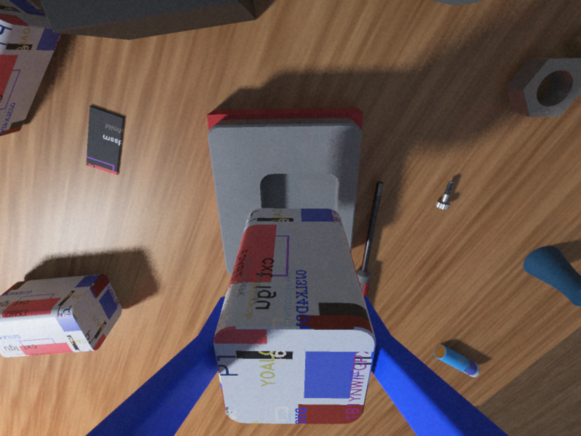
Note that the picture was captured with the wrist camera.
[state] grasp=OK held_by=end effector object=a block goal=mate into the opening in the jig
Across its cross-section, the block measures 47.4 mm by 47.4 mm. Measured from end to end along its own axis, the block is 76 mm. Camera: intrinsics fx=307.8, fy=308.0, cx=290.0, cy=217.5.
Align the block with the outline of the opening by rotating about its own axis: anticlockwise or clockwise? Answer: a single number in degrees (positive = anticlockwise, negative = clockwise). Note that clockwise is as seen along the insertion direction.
1
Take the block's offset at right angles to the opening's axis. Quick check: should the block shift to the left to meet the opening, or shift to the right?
It should shift to the right.
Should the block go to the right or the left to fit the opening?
It should go to the right.
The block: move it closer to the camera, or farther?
Closer
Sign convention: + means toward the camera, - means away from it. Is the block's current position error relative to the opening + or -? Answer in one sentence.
The error is -.
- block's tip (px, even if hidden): [294, 247]
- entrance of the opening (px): [299, 209]
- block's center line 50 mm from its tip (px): [294, 318]
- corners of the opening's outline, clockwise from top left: [259, 174], [340, 172], [335, 241], [263, 242]
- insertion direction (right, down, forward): [0.00, -0.47, 0.88]
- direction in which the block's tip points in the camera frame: [0.01, -0.47, 0.88]
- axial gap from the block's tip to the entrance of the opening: 41 mm
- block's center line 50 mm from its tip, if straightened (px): [295, 318]
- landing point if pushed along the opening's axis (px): [293, 213]
